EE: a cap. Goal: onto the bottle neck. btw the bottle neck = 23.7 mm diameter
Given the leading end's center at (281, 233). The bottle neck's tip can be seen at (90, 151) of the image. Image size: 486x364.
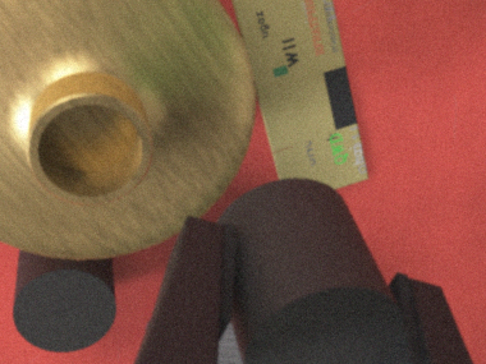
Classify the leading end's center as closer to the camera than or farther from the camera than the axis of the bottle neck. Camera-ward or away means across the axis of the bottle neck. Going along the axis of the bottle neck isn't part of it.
farther
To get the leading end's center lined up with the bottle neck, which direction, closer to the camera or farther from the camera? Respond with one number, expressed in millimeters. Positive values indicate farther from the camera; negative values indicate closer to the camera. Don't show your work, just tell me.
-20.2
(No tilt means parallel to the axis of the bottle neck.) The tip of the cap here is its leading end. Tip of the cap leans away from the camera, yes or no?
No
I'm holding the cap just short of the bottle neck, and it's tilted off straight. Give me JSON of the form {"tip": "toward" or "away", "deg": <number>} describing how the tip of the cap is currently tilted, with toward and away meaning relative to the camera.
{"tip": "toward", "deg": 12}
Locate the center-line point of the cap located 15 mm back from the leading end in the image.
(302, 289)
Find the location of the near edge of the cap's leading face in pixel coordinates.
(271, 180)
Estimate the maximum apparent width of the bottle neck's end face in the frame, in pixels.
122
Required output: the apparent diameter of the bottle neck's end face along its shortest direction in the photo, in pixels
107
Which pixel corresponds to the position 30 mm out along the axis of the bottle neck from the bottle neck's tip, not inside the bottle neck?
(95, 230)
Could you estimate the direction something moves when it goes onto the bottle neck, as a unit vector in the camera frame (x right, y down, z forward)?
[-0.23, -0.43, 0.88]
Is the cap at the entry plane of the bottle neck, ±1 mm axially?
no
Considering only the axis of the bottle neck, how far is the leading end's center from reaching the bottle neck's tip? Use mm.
14.6 mm
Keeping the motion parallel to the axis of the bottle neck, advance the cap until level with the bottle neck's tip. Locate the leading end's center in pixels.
(265, 198)
